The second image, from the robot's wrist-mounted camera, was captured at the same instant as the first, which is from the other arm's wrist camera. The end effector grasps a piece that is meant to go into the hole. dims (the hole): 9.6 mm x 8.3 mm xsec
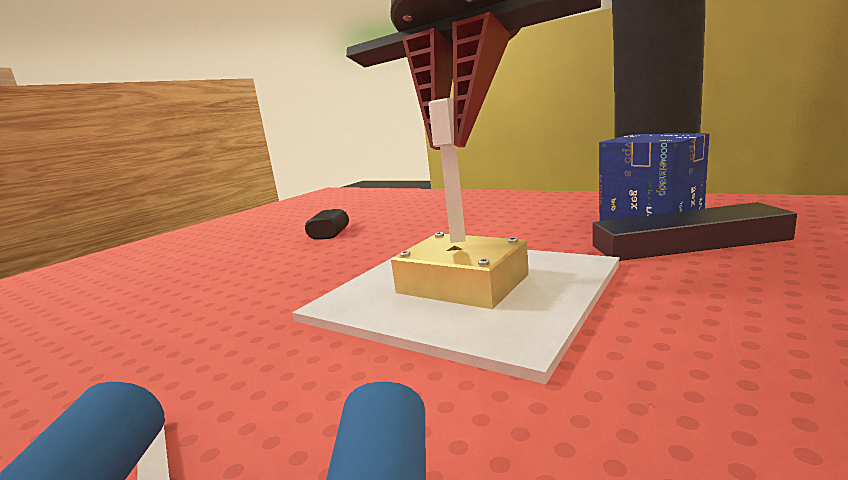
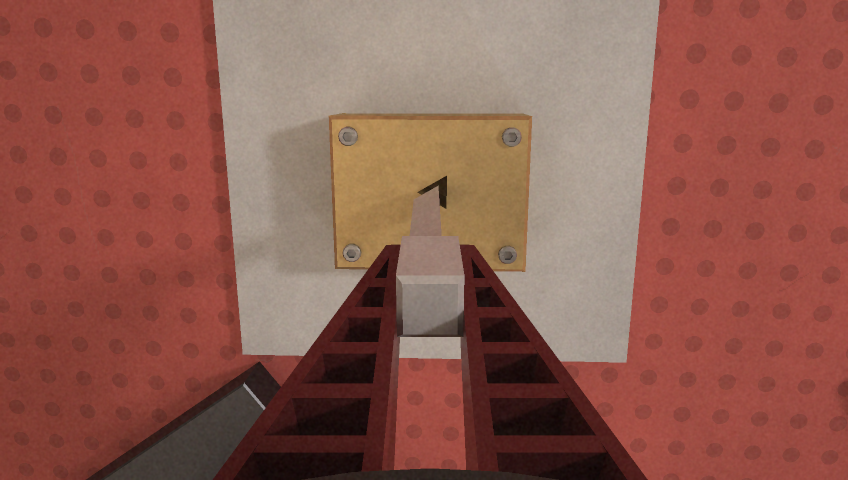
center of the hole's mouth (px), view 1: (454, 248)
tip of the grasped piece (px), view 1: (458, 241)
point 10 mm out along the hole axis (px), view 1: (452, 230)
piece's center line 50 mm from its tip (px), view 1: (447, 141)
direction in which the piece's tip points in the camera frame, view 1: [0.12, 0.97, 0.22]
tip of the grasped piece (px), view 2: (430, 199)
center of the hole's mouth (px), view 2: (436, 192)
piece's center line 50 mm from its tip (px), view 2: (430, 263)
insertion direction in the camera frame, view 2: [0.04, -0.24, 0.97]
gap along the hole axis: 3.7 mm
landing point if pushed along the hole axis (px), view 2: (430, 197)
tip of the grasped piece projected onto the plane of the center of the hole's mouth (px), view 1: (458, 248)
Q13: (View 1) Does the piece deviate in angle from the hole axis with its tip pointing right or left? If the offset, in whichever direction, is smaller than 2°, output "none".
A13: none
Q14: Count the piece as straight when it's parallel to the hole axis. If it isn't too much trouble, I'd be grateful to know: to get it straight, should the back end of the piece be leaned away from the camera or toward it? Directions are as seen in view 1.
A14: Toward
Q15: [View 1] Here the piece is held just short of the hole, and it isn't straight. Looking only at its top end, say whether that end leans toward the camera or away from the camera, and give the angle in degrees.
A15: Away from the camera, 4°
